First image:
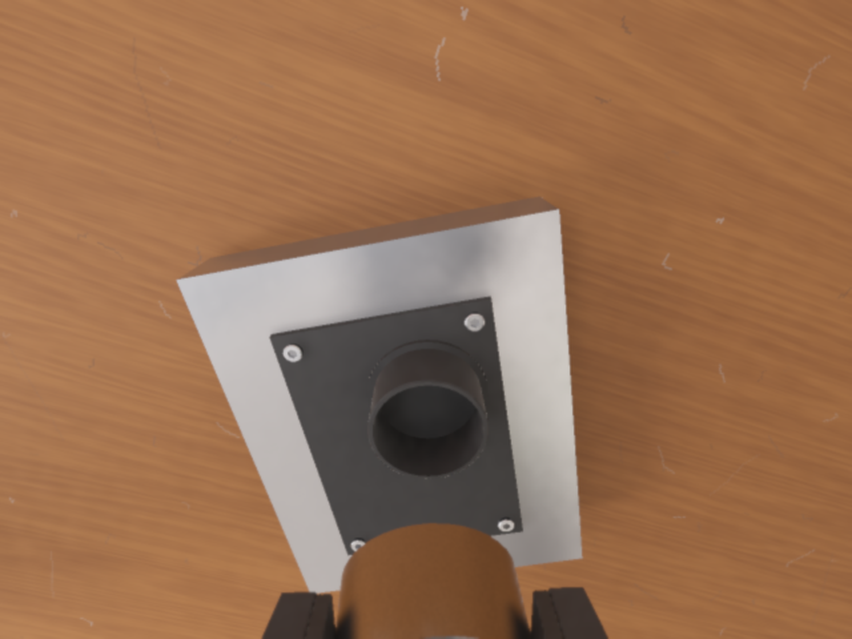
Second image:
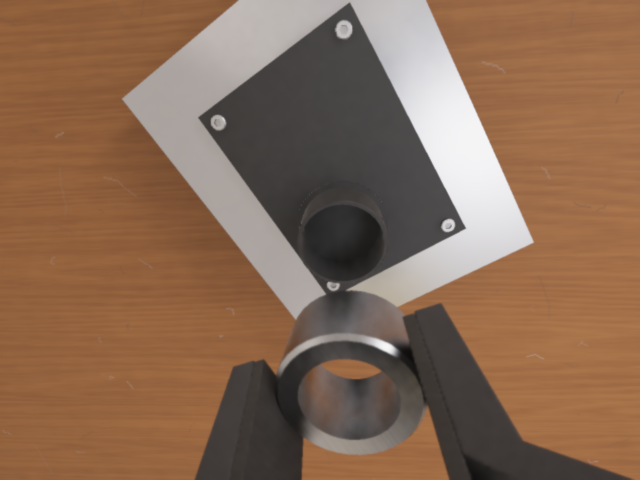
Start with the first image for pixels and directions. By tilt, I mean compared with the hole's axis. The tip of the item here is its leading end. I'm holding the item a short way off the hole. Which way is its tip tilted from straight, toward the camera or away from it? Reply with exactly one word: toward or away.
toward
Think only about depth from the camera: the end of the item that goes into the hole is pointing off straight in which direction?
Toward the camera
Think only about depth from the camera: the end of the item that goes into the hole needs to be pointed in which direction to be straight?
Away from the camera
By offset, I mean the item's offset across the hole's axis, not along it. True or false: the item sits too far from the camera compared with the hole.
False
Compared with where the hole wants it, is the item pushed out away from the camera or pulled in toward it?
Pulled in
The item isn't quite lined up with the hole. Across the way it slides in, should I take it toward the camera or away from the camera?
away
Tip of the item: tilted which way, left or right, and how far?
3° to the left
